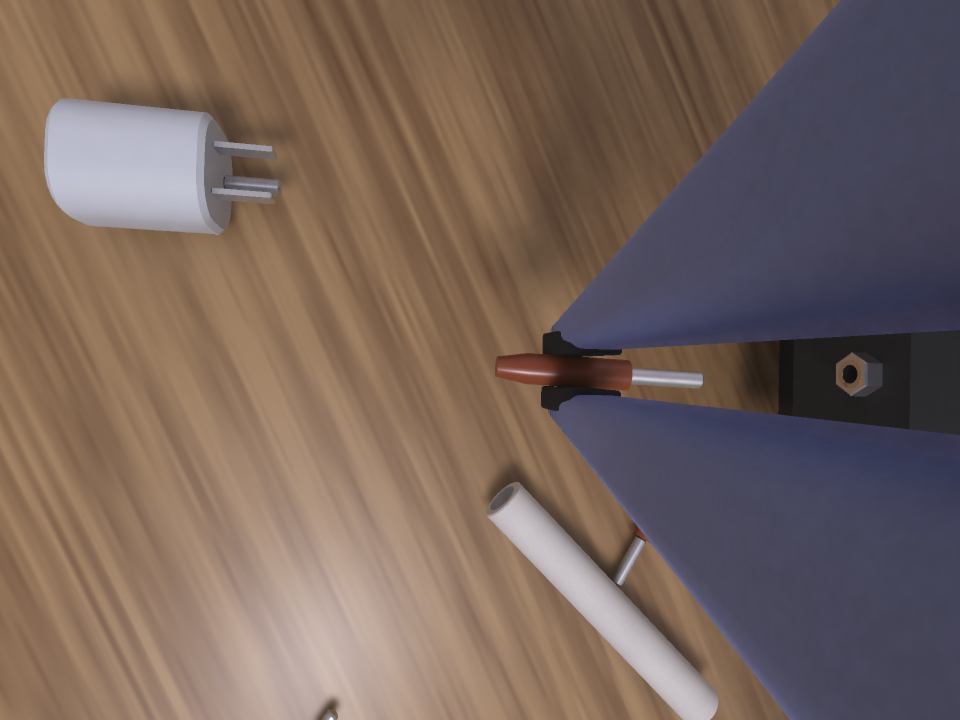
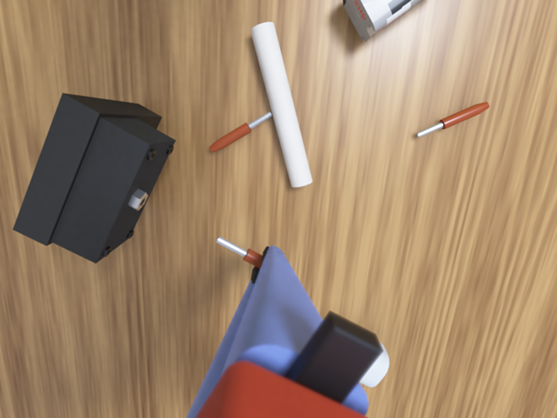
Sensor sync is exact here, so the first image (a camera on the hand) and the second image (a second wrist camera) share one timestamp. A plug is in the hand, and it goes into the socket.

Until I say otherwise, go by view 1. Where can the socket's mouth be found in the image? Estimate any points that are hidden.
(849, 374)
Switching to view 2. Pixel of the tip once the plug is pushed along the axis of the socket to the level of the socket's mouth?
(141, 199)
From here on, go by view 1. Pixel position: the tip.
(701, 380)
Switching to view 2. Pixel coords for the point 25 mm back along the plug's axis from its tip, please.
(257, 259)
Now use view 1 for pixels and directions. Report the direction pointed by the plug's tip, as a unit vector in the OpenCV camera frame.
[0.99, 0.07, 0.10]
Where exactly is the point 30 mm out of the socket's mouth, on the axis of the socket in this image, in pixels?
(743, 370)
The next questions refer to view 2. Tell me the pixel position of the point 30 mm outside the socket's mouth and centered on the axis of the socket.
(193, 228)
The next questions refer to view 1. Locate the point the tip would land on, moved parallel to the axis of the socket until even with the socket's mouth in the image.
(860, 384)
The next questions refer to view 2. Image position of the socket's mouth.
(142, 202)
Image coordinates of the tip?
(216, 238)
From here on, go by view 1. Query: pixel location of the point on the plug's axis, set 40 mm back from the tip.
(533, 369)
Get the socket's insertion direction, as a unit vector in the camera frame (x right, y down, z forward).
[0.98, 0.03, 0.18]
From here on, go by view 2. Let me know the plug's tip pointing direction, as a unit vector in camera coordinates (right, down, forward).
[-0.85, -0.49, -0.21]
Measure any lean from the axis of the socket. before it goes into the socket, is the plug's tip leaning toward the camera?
yes
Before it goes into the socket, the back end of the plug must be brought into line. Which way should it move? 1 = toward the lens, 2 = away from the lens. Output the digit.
1
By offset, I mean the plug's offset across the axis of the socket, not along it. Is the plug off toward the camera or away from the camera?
toward the camera
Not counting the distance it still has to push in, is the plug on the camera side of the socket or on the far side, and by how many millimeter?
On the camera side, 4.0 mm.
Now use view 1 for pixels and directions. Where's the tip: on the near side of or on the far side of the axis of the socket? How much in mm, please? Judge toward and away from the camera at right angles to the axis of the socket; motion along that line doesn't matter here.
Near side, 3.2 mm
